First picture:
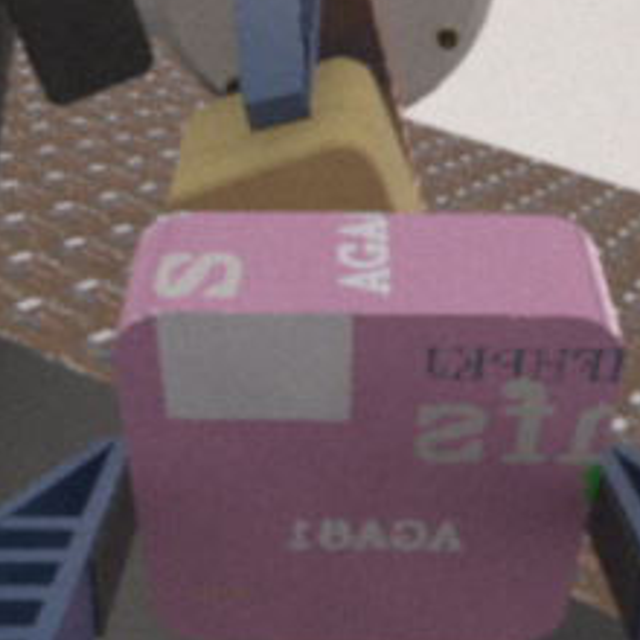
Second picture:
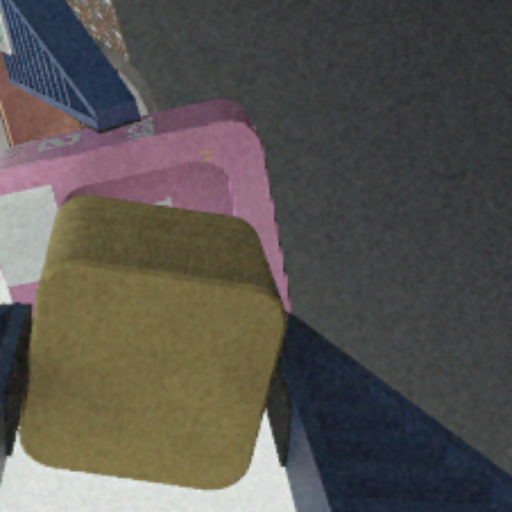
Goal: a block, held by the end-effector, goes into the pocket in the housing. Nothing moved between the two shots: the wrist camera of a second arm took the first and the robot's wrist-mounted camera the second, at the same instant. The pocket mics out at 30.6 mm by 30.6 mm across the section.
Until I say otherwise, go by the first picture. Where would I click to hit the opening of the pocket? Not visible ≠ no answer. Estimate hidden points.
(340, 416)
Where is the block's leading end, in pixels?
(299, 258)
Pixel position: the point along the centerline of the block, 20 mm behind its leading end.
(303, 178)
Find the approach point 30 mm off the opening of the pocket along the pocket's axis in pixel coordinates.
(340, 261)
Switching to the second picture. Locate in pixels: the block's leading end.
(145, 297)
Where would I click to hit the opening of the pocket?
(156, 252)
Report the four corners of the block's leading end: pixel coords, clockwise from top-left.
(61, 192), (262, 222), (221, 393), (37, 366)
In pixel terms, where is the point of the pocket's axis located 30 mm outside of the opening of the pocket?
(161, 331)
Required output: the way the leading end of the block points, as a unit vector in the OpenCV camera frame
[0.05, -0.39, 0.92]
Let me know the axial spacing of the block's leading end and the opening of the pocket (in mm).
29.1 mm
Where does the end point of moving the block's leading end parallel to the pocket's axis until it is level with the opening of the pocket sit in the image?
(143, 226)
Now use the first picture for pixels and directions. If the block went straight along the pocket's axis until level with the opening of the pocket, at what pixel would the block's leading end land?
(292, 408)
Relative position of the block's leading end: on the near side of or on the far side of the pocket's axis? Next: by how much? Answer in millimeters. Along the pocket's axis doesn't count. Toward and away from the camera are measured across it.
near side, 1.1 mm
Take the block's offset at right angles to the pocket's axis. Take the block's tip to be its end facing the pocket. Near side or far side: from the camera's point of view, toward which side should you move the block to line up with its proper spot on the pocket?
Far side
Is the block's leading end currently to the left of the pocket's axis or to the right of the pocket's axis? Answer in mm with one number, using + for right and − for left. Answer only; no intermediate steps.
-5.6
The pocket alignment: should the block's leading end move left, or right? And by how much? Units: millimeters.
right, 5.6 mm
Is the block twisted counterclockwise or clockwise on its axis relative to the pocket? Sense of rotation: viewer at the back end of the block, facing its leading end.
clockwise
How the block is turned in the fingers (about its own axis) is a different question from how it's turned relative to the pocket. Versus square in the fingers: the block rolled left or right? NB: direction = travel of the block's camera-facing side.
left
